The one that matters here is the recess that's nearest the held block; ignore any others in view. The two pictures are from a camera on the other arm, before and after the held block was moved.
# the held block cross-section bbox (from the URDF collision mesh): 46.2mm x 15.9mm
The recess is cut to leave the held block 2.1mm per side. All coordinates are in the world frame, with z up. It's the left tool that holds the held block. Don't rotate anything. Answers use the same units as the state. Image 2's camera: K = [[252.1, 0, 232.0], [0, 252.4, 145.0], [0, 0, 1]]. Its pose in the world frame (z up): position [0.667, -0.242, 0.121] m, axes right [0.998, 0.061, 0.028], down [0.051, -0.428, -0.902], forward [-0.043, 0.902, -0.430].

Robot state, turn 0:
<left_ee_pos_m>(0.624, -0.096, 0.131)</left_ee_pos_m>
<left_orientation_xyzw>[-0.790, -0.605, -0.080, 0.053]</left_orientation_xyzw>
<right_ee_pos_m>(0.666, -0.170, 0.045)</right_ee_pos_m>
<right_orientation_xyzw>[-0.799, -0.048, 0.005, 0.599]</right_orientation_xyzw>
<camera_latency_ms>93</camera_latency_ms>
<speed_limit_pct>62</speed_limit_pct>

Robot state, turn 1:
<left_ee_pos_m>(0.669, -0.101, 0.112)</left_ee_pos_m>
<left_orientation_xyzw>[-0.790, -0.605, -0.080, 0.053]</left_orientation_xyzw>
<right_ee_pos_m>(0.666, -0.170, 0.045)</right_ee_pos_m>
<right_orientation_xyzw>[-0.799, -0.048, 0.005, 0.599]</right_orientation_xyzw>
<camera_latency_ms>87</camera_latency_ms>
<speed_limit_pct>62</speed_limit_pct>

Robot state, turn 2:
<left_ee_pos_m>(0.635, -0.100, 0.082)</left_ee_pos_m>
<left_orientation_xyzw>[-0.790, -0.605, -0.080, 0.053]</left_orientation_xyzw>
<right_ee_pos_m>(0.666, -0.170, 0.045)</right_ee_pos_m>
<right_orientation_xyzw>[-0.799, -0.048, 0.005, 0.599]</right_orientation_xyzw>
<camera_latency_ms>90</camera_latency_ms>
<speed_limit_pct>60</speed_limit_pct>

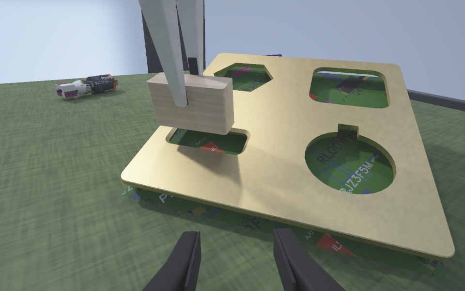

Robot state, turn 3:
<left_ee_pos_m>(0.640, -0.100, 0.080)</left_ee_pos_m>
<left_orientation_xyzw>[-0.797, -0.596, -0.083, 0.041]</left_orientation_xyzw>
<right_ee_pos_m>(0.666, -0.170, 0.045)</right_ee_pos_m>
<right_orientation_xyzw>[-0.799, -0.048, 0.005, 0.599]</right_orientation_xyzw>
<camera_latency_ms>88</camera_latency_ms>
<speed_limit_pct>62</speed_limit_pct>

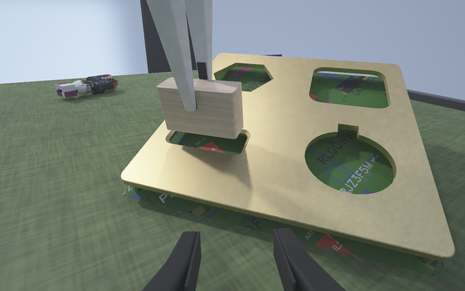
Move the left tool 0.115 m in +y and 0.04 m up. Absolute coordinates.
(0.640, 0.015, 0.120)
